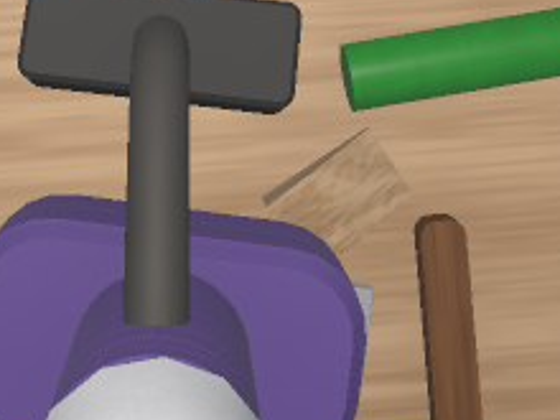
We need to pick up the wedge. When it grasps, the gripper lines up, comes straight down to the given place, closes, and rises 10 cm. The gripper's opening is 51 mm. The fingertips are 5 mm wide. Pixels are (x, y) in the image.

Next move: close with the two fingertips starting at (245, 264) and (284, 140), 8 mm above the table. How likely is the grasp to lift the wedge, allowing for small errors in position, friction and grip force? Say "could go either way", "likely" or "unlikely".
unlikely
